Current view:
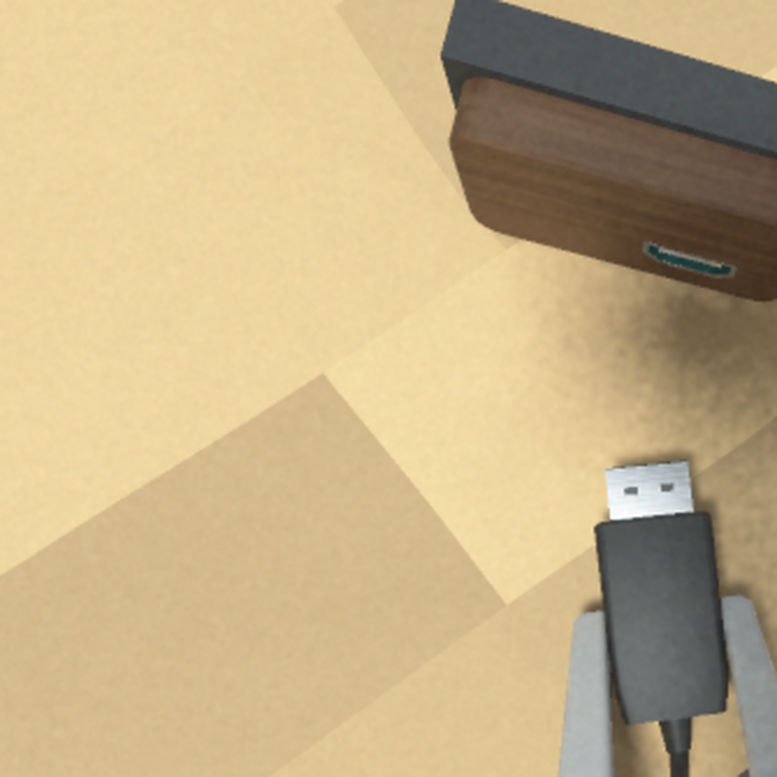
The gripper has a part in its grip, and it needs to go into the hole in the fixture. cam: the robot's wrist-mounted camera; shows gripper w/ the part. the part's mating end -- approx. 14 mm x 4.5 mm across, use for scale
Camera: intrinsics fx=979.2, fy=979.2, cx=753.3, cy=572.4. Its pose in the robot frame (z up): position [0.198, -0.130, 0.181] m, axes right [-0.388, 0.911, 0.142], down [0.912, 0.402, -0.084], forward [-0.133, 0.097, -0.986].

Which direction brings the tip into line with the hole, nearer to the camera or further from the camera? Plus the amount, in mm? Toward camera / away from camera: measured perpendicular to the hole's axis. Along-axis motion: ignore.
further, 1 mm
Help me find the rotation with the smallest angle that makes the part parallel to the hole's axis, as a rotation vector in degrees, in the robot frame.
[1, -5, -19]
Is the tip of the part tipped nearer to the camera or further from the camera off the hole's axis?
nearer
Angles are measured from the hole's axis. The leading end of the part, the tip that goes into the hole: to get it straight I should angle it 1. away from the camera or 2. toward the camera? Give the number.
1
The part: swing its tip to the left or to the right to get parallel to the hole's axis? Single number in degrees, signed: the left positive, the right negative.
-20
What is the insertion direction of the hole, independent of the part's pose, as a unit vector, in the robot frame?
[-0.98, -0.19, 0.00]
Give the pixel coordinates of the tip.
[646, 465]
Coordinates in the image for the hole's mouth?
[689, 262]
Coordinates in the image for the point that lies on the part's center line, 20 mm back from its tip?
[659, 581]
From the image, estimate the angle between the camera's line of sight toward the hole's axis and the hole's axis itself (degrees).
67°
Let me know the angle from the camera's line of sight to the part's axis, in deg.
85°
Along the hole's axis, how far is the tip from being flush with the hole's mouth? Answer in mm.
38 mm
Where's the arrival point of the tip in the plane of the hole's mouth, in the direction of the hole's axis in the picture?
[694, 260]
